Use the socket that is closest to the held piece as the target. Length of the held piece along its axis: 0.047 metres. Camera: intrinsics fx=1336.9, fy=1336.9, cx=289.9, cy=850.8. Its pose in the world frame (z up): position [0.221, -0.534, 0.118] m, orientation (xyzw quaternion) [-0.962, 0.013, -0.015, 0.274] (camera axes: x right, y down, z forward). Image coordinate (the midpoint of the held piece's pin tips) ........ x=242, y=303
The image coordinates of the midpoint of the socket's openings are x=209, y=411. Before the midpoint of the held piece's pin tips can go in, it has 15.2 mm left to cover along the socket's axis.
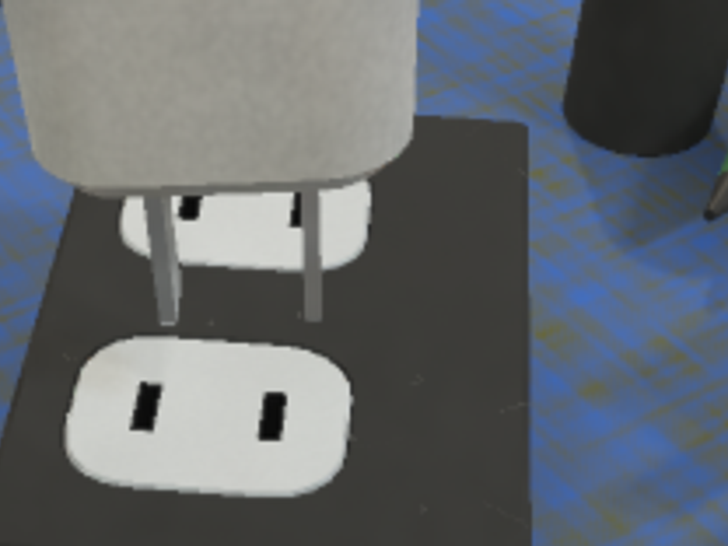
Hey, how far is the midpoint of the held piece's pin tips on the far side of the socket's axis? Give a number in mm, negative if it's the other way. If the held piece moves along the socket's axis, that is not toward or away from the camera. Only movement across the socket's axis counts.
-4.0

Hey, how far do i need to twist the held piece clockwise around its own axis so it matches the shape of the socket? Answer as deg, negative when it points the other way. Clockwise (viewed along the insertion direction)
5.0

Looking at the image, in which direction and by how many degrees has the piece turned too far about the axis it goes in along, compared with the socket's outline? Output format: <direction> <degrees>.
counterclockwise 5.0

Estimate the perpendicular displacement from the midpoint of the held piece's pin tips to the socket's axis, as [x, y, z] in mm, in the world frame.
[-3.4, 3.9, 0.0]

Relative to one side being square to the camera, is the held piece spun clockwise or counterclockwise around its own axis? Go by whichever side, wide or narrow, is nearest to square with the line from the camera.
Clockwise

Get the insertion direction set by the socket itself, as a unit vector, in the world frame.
[0.00, 0.00, -1.00]

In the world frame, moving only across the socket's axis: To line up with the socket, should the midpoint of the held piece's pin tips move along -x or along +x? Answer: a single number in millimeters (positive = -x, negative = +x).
3.4
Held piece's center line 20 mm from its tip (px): x=223, y=70
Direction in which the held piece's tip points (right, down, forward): [0.04, 0.55, 0.84]
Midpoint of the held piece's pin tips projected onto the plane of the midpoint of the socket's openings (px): x=243, y=438
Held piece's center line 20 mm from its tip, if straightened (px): x=239, y=73
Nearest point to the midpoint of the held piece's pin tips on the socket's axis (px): x=204, y=275
